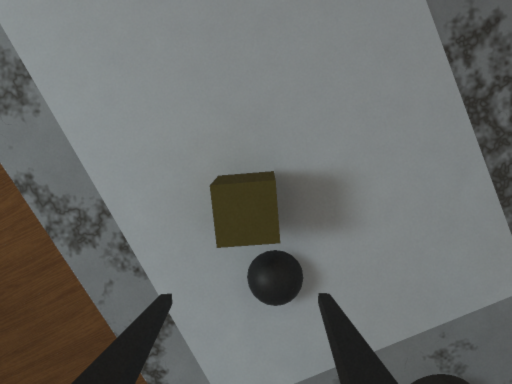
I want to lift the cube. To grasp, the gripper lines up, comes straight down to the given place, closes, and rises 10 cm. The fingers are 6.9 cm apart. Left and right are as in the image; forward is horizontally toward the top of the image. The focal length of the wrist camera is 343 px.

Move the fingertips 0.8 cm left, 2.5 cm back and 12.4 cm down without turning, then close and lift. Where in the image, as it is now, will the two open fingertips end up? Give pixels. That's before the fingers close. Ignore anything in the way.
(203, 251) and (284, 251)

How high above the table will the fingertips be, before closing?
3.2 cm

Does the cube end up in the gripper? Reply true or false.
false

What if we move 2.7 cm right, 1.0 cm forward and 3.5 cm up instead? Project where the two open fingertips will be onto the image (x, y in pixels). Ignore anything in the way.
(217, 322) and (408, 322)

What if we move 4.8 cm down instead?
(192, 258) and (305, 258)

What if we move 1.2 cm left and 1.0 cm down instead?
(154, 287) and (291, 287)

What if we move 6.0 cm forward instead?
(165, 173) and (323, 171)
